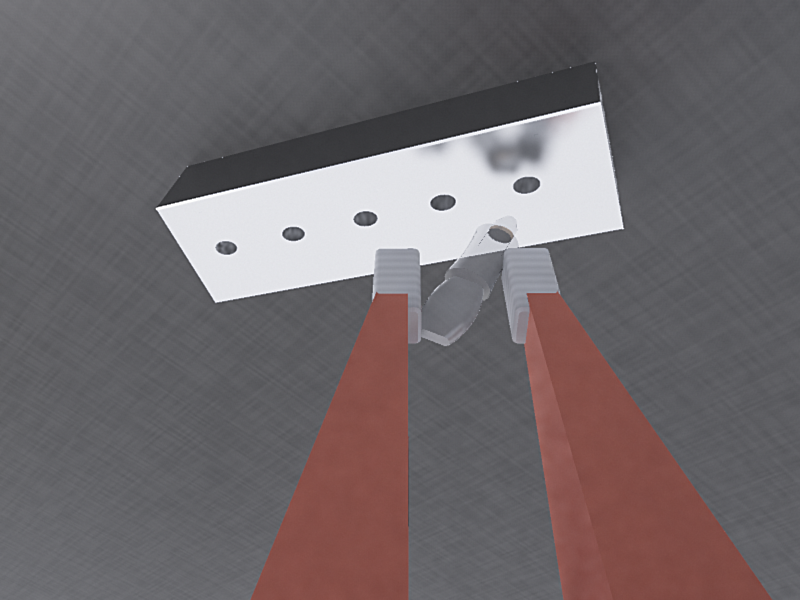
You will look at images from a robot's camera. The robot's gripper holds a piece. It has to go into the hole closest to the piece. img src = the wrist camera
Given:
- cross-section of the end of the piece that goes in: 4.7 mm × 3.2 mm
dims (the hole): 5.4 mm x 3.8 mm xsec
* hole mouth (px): x=526, y=185
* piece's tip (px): x=510, y=219
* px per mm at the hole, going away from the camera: 4.5
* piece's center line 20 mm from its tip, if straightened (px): x=506, y=286
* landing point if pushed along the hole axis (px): x=512, y=194
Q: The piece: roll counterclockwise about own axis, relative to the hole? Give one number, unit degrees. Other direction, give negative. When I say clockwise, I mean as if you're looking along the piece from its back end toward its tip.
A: -18.4
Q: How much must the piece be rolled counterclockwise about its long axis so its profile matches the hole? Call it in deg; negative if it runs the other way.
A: +18.4
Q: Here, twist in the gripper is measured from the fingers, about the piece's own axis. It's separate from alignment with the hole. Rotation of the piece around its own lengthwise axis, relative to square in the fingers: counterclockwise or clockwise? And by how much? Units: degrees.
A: 2.5° counterclockwise
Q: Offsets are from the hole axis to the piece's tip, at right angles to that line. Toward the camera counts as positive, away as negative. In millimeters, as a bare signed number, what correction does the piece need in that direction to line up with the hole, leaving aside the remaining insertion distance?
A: 2.1
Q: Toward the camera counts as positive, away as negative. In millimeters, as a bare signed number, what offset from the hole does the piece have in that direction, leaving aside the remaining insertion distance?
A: -2.1
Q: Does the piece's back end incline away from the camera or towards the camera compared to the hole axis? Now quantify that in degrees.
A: 5.7° away
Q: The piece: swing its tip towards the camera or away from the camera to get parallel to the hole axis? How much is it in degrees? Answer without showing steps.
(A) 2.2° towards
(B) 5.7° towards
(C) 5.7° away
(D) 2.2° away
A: C
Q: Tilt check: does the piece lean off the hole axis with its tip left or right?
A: right
